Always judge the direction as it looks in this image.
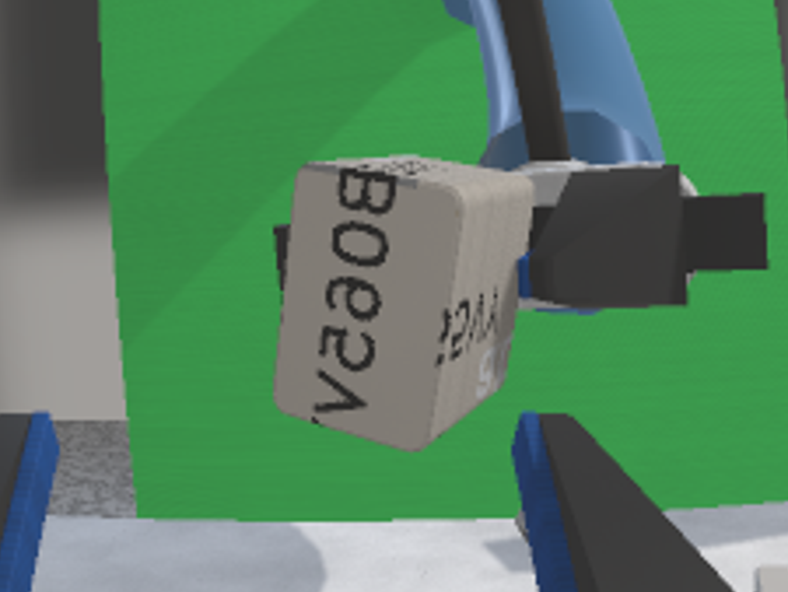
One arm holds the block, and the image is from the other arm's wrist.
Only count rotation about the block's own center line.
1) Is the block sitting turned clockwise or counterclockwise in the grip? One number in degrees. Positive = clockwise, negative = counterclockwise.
14

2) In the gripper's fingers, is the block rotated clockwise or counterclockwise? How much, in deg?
14 degrees clockwise
